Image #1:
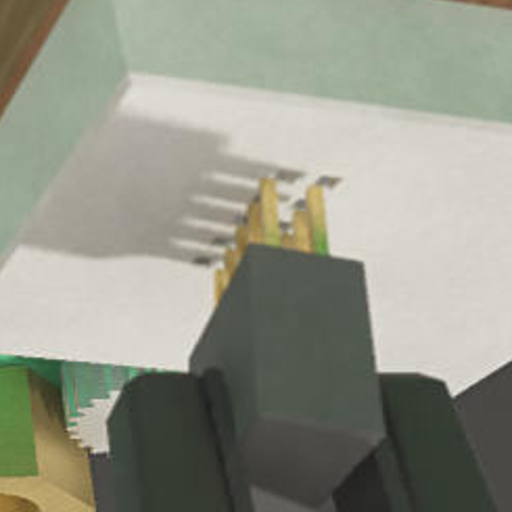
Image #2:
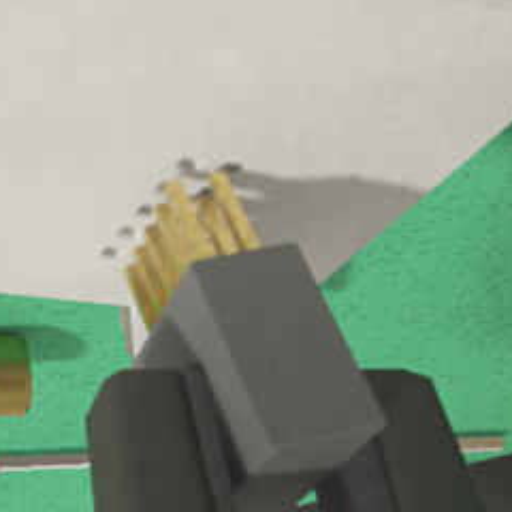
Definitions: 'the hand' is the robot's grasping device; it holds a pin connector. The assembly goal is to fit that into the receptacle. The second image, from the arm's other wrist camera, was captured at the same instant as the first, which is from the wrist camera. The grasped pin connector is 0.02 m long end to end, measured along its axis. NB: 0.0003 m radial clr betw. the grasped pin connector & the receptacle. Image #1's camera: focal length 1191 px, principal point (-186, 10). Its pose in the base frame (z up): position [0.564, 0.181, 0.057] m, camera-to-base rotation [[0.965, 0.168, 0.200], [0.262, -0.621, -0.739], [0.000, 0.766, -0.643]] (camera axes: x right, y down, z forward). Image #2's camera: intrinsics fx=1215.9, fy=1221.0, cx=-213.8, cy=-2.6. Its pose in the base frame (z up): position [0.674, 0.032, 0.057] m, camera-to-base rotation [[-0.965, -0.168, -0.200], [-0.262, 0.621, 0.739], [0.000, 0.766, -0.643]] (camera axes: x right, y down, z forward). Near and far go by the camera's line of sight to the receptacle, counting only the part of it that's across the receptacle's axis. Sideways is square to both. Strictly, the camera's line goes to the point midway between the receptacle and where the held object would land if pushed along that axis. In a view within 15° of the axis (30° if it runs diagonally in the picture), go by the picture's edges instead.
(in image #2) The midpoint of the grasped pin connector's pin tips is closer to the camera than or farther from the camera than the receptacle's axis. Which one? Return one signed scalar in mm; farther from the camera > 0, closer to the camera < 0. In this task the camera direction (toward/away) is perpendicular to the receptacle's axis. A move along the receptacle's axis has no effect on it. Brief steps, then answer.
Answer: Image #2: leading end at (170, 224), receptacle at (168, 214)
Image #1: leading end at (264, 233), receptacle at (261, 225)
Let g be the gap along the axis, d the offset away from image #2's camera, and s the offset to the right in image #2
s ≈ 0.0 mm
In image #2 it looks 0.8 mm out along the axis: 0.88 g + 0.48 d = 0.8
In image #1 it looks 0.7 mm out along the axis: 0.88 g - 0.47 d - 0.03 s = 0.7
Solving: g = 0.9 mm, d = 0.1 mm
Final answer: 0.1

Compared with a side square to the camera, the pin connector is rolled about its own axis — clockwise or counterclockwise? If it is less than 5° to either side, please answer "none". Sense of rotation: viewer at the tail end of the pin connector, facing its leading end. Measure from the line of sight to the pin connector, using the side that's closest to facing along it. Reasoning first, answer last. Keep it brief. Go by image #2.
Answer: Across its leading end, its midline runs from (143, 229) to (197, 219)
Square to the camera, that would run from (143, 234) to (197, 213)
So it's rolled about 24° clockwise
Final answer: clockwise

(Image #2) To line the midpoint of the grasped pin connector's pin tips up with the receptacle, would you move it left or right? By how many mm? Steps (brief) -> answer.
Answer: Leading end at (170, 224), receptacle at (168, 214)
Gap along the axis ≈ 0.8 mm
Pushed straight in, it lands at (168, 215)
Its miss has a component of 0.6 px left
Scale that way ≈ 12.93 px/mm
Offset = 0.6 / 12.93 = 0.0 mm
Final answer: 0.0 mm

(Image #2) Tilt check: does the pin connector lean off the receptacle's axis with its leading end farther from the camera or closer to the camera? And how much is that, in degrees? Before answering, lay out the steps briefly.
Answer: If it were straight, the pin connector would be seen about 62° from end-on
It's seen about 68° from end-on
Its tail end leans 68 - 62 = 6° farther from the camera, so its leading end points closer to the camera
Final answer: closer, 6°

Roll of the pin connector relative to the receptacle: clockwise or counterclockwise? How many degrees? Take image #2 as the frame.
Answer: counterclockwise, 12°

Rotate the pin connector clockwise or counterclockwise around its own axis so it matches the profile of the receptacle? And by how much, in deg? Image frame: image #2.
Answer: clockwise, 12°

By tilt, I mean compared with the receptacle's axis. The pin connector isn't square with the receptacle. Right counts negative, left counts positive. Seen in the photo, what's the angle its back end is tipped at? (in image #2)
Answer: -10°

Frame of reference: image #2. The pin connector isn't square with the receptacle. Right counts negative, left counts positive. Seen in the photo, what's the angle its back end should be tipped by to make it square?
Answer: 10°
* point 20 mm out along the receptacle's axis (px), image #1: (329, 472)
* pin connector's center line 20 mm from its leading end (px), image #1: (278, 474)
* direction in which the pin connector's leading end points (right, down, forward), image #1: [0.20, -0.73, 0.65]
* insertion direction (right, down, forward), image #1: [0.00, -0.77, 0.64]
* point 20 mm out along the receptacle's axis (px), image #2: (226, 468)
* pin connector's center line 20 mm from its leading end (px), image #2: (281, 477)
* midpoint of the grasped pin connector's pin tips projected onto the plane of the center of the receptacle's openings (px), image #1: (262, 224)

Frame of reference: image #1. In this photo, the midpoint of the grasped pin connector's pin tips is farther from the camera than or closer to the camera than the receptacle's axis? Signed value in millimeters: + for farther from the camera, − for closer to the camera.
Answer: -0.1

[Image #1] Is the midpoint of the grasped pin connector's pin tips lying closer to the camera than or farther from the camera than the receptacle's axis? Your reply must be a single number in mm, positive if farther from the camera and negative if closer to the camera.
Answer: -0.1
